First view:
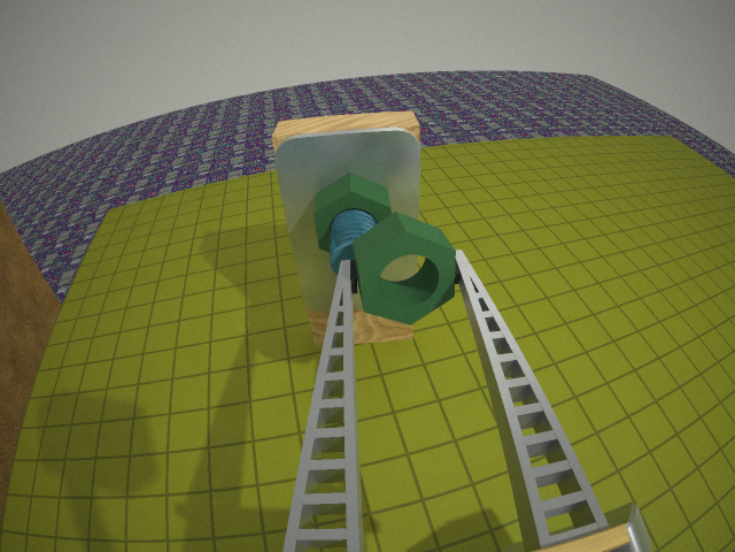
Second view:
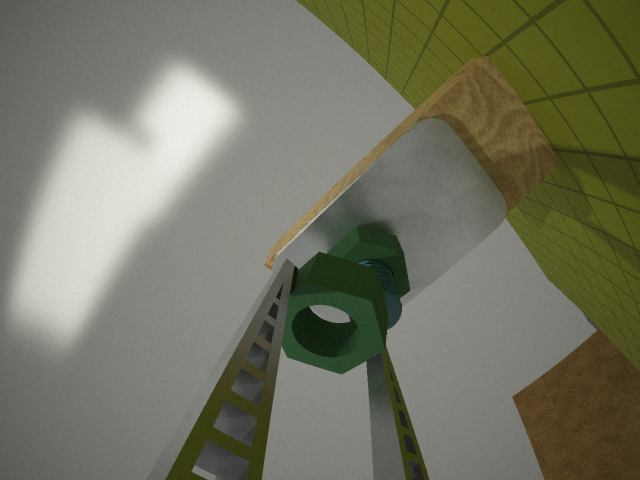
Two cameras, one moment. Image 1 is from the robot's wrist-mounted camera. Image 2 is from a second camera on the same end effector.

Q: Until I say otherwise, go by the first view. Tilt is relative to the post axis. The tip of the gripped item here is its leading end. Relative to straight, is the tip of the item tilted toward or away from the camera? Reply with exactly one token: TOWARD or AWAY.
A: AWAY

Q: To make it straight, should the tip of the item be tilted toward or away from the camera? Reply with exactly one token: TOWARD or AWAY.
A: TOWARD

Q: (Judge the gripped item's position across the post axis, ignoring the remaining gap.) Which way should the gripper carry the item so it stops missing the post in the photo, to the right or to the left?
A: It should carry it to the left.

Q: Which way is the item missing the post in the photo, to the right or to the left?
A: It's missing it to the right.

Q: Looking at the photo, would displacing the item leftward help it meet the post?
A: Yes

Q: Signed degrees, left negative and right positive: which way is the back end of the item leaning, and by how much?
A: +6°

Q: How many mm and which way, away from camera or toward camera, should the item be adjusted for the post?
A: 4.1 mm away from the camera.
